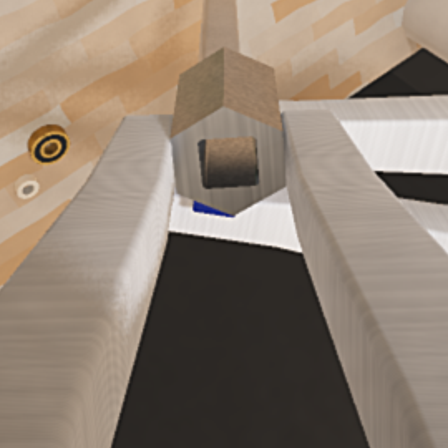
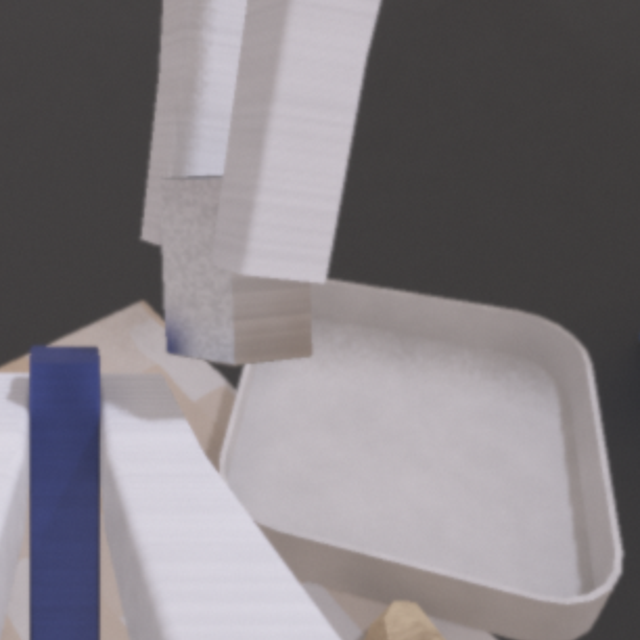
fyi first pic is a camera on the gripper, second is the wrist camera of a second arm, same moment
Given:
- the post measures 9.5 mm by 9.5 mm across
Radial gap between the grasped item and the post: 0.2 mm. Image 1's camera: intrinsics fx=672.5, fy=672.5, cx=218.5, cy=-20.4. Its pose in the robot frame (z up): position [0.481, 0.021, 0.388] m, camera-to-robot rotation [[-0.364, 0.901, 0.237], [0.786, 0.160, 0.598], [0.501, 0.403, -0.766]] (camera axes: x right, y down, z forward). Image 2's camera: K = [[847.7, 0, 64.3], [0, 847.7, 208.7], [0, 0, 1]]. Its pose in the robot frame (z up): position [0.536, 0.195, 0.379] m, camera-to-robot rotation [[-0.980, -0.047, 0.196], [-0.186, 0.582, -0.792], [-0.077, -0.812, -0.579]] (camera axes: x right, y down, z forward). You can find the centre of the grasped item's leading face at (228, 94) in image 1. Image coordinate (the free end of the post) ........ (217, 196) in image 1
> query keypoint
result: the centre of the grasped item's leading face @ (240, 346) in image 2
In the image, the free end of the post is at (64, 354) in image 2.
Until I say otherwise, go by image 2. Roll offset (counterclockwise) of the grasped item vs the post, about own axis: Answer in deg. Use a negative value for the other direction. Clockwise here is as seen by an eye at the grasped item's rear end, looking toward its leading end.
15
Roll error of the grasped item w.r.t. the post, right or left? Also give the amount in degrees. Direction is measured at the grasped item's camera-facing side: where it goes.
15 degrees right
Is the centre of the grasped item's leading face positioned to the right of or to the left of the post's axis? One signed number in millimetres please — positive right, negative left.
24.1
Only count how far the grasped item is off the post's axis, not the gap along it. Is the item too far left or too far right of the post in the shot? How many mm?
Right, 24.1 mm
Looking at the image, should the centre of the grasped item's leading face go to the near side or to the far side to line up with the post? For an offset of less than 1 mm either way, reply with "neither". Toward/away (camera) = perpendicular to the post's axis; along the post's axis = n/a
Near side
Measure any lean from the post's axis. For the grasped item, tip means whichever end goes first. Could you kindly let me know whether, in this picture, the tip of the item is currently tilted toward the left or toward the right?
The tip is tilted toward the right.
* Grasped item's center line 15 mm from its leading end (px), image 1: (228, 135)
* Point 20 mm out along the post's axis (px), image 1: (216, 260)
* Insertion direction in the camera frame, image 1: [0.00, -0.29, 0.96]
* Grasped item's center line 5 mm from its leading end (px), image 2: (239, 310)
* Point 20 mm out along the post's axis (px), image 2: (64, 208)
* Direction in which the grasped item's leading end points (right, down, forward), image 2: [0.04, 1.00, 0.06]
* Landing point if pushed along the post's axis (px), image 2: (240, 350)
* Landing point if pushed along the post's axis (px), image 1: (228, 93)
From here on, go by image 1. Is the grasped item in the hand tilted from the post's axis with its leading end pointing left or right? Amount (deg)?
1 degree right
